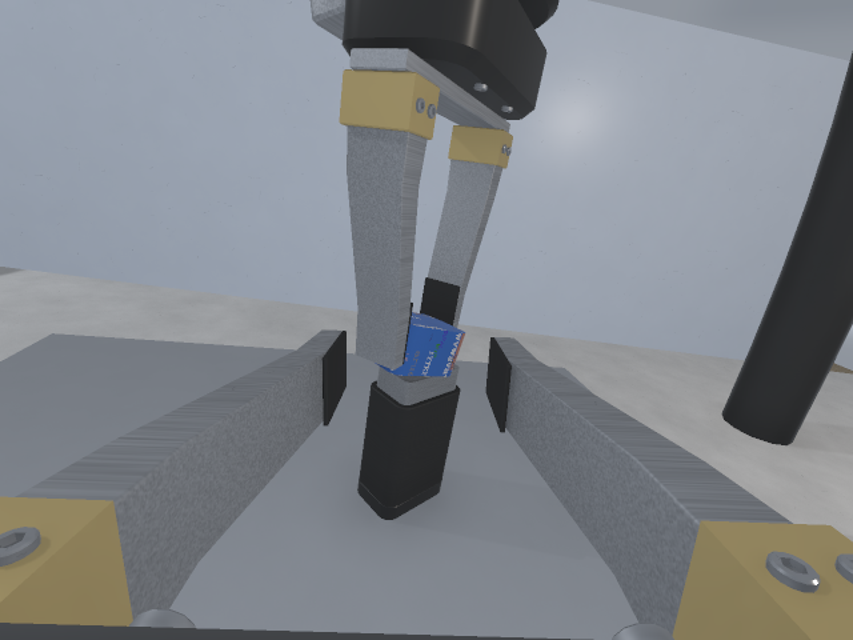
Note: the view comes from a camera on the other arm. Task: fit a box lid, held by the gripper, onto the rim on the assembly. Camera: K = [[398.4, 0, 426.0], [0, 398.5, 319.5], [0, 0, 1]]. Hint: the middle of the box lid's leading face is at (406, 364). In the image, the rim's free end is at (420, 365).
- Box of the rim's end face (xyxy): [376, 350, 462, 383]
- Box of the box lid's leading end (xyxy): [355, 350, 454, 377]
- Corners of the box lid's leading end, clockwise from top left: (355, 350), (416, 354), (454, 377), (393, 376)
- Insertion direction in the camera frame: [-0.16, 0.94, 0.32]
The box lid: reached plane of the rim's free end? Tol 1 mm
No
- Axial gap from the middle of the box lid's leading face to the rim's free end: 10 mm
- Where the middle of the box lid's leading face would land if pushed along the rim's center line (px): (403, 380)
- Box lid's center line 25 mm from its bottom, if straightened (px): (413, 319)
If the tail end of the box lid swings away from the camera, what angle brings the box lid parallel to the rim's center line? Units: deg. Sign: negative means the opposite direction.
-10
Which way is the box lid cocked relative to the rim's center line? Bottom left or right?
Left
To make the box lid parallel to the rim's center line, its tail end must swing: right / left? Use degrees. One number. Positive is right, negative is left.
-10
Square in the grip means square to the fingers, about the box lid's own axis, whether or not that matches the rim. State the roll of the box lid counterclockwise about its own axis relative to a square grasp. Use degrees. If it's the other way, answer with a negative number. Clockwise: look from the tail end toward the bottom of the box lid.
-19
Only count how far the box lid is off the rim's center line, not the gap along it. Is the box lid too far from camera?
No
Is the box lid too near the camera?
Yes
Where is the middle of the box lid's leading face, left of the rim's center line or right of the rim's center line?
Left
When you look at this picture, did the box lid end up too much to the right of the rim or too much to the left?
left
